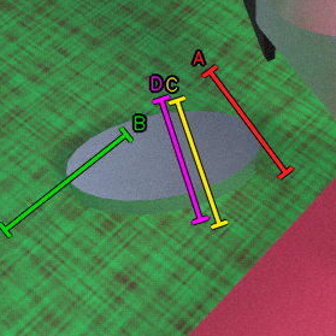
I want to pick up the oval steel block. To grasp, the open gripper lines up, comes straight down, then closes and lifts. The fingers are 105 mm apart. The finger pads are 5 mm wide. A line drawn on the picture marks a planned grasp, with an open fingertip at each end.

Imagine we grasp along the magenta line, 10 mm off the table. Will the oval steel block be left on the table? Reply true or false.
false
